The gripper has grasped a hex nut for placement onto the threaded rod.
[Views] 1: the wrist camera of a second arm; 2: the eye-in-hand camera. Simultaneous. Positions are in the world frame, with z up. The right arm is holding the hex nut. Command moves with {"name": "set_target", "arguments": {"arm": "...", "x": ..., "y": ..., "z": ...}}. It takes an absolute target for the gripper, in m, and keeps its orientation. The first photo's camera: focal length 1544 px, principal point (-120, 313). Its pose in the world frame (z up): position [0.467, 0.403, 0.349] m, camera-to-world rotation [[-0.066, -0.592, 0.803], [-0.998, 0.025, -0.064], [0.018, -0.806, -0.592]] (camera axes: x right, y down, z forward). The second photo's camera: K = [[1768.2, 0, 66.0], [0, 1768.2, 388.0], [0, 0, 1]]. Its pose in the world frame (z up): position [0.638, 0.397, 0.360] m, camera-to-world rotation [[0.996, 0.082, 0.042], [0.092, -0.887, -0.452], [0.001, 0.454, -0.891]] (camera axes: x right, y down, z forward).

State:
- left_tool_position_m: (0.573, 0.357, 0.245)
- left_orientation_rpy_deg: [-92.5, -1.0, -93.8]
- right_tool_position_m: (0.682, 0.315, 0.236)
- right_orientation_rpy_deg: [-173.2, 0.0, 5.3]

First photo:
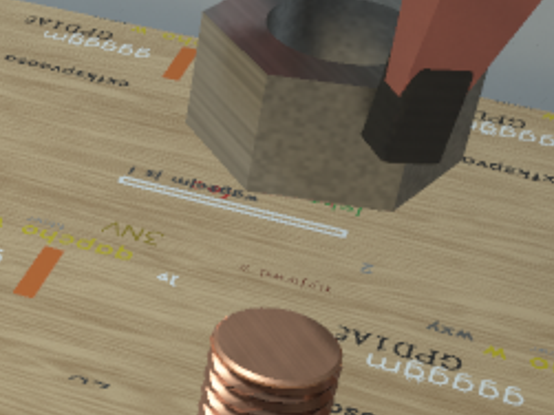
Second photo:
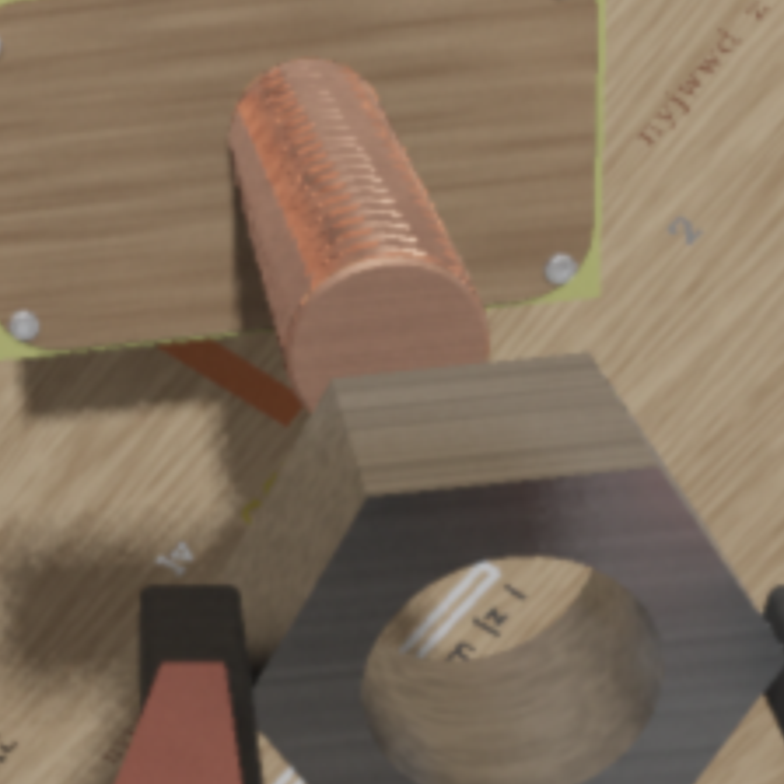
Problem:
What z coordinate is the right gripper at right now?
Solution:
0.236 m
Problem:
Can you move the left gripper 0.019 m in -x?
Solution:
{"name": "set_target", "arguments": {"arm": "left", "x": 0.554, "y": 0.357, "z": 0.245}}
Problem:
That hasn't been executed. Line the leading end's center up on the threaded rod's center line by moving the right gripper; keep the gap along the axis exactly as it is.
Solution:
{"name": "set_target", "arguments": {"arm": "right", "x": 0.682, "y": 0.315, "z": 0.236}}
